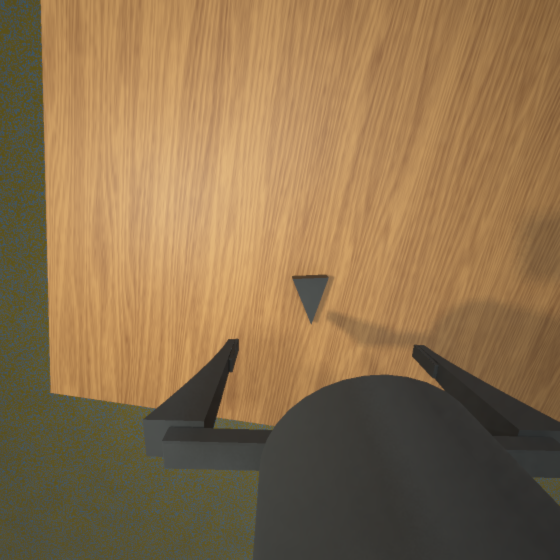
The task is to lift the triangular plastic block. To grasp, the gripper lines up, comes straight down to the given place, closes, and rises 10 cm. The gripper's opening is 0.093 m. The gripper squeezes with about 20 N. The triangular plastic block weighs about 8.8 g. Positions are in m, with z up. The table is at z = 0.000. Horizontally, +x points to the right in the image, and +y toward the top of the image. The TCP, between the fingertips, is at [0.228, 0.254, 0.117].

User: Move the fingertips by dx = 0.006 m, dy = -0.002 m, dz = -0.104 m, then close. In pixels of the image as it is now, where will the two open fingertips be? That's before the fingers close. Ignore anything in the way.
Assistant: [261, 291] and [363, 295]

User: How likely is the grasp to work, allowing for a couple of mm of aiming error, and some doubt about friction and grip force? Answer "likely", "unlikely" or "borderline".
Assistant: borderline
